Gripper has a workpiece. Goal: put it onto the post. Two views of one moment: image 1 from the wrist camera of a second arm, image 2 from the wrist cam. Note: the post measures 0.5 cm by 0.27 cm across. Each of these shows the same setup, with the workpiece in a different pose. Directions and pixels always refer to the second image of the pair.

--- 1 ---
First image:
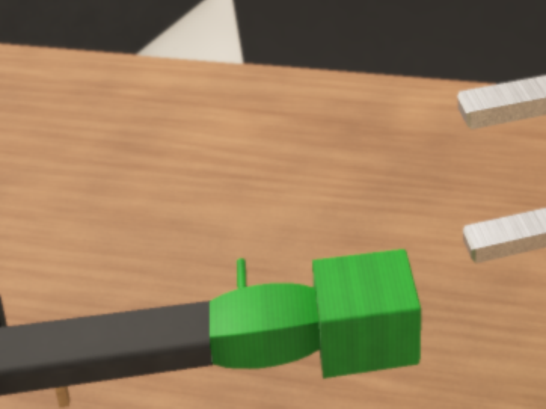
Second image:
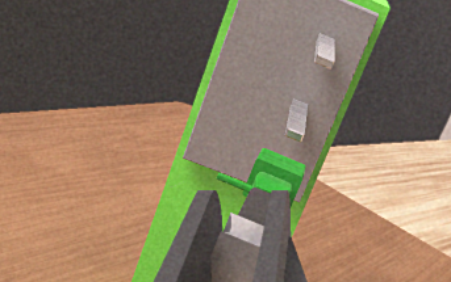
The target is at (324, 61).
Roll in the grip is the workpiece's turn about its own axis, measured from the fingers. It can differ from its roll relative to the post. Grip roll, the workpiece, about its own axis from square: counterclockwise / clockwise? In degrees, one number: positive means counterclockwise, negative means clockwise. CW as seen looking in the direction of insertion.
-23

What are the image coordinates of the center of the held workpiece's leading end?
(277, 173)

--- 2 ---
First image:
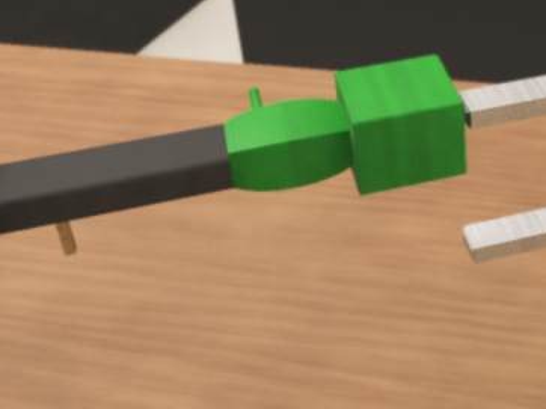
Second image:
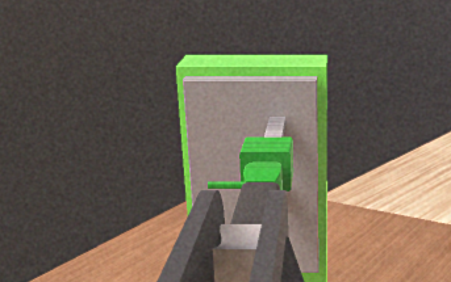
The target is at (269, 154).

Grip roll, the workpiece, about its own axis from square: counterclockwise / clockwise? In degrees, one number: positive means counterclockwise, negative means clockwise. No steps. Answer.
0

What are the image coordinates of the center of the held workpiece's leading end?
(269, 155)

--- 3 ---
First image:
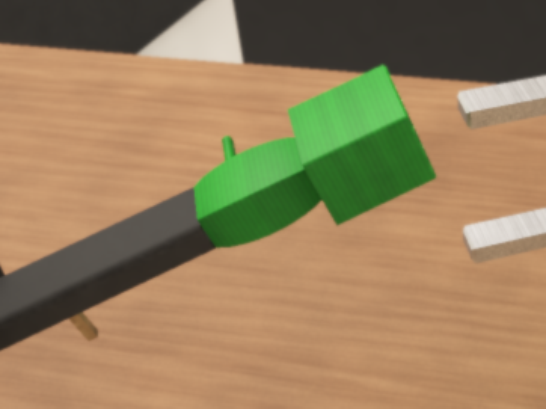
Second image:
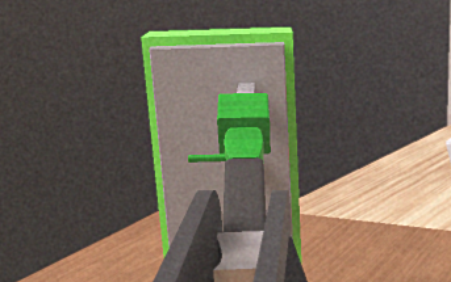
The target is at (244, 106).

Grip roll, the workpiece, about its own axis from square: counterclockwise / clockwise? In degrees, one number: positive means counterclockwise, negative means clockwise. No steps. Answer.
-1

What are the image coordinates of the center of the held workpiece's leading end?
(244, 111)
